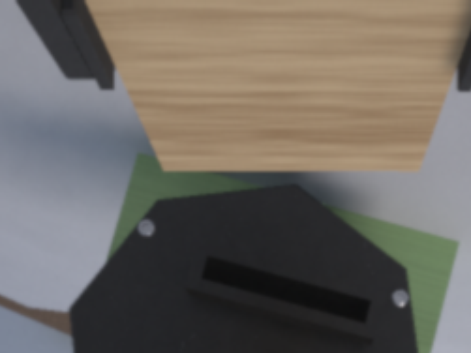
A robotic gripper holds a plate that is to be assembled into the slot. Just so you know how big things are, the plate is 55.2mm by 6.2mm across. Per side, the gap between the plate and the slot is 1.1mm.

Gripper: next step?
Swing the plate's tail end 2 deg right, pivoting on its leading end. Turn it 15 deg clockwise, as seen from its tail end. Move the plate 0.9 mm left and 5.7 mm toward the camera. Then slide it straight in.
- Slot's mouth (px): (286, 289)
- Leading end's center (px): (291, 157)
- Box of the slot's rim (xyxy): [200, 255, 371, 323]
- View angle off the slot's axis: 18 deg
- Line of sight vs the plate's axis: 30 deg
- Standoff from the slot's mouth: 70.5 mm
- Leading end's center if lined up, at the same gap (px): (287, 183)
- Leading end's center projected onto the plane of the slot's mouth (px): (289, 272)
